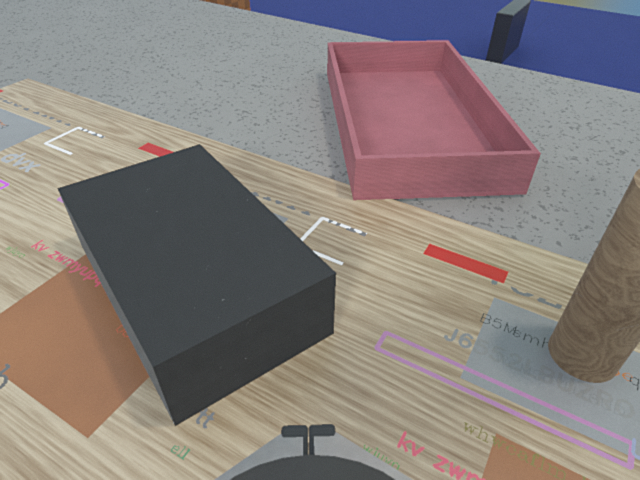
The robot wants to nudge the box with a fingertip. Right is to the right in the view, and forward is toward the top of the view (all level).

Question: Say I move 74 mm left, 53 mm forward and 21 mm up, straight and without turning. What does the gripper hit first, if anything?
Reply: The box
